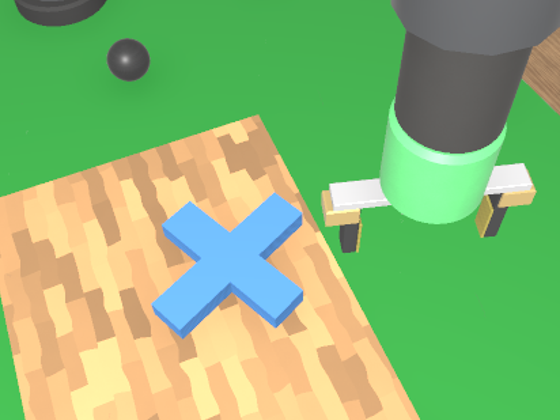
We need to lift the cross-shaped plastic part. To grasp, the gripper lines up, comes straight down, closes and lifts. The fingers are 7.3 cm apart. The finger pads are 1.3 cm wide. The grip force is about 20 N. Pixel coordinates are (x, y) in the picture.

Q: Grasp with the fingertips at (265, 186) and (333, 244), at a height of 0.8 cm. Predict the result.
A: It's held firmly, and lifts cleanly.
